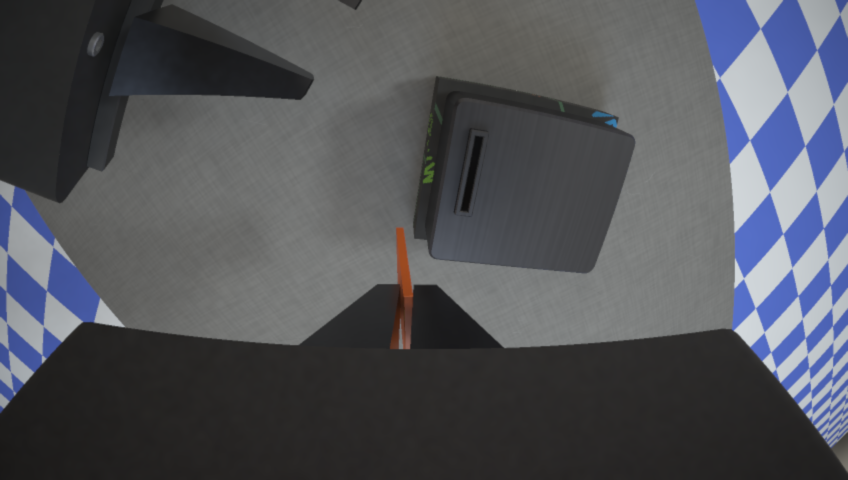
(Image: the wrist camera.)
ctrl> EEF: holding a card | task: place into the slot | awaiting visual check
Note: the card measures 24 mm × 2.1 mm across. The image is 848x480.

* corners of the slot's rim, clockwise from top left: (475, 135), (483, 137), (468, 212), (460, 211)
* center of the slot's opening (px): (471, 175)
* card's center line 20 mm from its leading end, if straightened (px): (400, 301)
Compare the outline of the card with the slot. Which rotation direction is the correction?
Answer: Clockwise
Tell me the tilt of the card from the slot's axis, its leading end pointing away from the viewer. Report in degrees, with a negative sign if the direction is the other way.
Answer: -3
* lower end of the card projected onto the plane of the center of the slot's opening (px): (400, 246)
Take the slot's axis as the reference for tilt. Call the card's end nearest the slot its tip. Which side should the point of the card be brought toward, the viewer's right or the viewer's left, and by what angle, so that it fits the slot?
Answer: The viewer's right, 3°
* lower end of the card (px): (400, 262)
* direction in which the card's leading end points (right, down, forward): [-0.11, -0.50, 0.86]
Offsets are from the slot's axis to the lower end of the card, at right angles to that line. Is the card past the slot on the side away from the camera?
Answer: Yes
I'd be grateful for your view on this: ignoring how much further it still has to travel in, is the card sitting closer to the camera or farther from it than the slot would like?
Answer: farther
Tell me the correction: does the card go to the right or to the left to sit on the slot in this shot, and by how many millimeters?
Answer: To the right, 26.4 millimeters
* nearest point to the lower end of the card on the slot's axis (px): (477, 186)
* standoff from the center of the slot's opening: 10.0 mm
